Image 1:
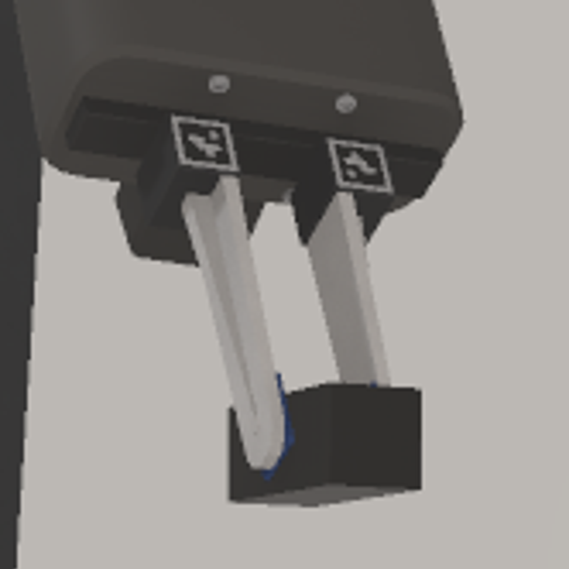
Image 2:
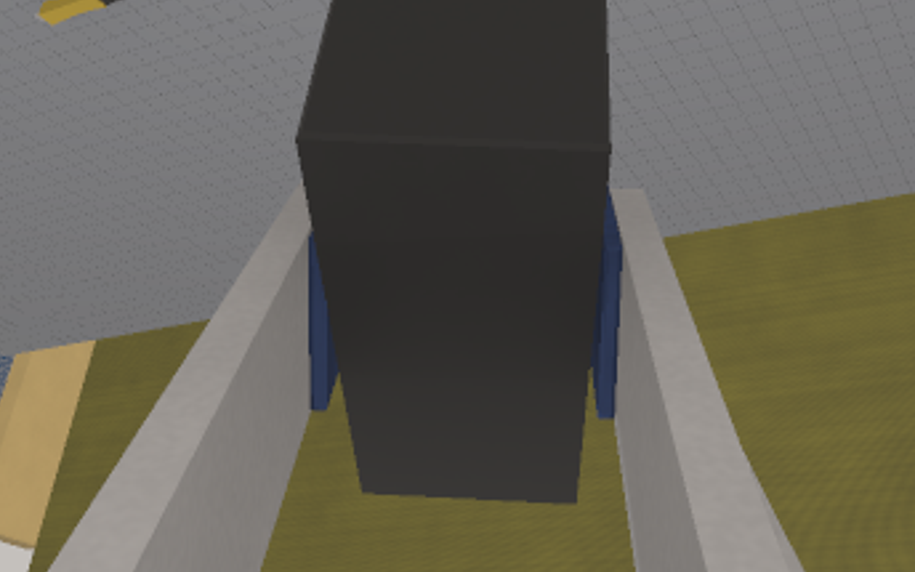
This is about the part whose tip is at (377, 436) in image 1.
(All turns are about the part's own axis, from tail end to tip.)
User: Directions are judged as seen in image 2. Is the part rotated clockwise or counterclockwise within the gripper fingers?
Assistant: Clockwise

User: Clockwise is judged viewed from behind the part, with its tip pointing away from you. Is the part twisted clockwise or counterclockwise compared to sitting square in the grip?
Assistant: Clockwise
